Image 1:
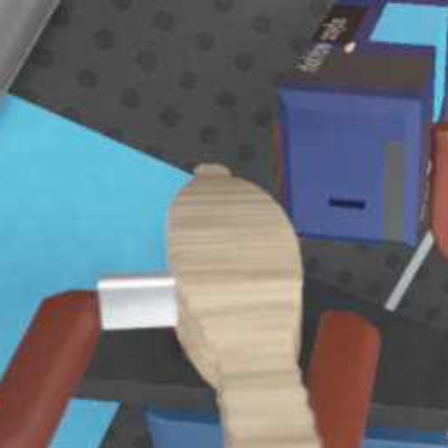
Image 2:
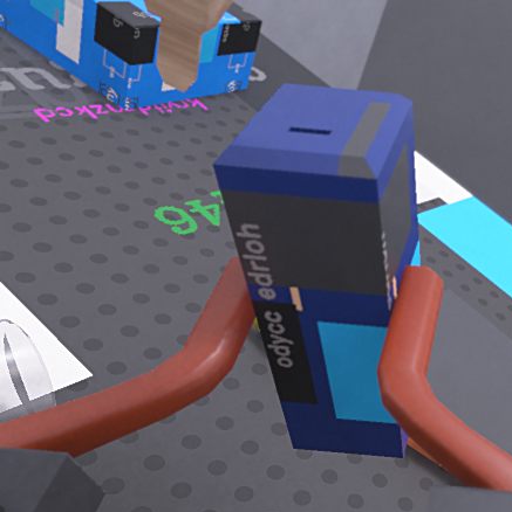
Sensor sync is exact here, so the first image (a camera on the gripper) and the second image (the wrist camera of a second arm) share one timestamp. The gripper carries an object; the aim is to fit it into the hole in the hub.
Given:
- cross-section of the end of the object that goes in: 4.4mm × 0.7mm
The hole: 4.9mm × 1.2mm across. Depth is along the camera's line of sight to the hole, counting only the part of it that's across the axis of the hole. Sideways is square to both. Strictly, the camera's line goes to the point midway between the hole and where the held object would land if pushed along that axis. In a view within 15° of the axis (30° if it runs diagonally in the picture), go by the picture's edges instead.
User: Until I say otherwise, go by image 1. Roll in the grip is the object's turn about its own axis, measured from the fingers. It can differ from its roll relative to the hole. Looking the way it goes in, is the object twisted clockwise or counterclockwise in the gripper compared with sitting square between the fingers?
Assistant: It's twisted clockwise in the gripper.
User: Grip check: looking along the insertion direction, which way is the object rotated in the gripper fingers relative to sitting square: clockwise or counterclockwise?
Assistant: Clockwise
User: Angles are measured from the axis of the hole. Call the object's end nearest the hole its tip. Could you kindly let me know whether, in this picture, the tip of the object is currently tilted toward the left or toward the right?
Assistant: The tip is tilted toward the left.
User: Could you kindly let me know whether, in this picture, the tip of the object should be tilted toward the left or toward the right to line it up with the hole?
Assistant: The tip should be tilted toward the right.
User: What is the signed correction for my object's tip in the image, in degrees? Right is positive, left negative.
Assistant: 18°
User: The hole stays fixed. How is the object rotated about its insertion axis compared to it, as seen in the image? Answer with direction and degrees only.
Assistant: clockwise 4 degrees
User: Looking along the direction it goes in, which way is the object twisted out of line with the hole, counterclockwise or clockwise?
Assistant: It's twisted 4° clockwise out of line.
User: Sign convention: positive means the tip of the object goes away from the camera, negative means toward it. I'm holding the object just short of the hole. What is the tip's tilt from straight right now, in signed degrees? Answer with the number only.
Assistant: 11
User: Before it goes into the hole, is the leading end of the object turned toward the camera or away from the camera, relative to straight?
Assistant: away
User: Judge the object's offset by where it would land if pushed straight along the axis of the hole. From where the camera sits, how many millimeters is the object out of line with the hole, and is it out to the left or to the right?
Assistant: 18 mm, to the left
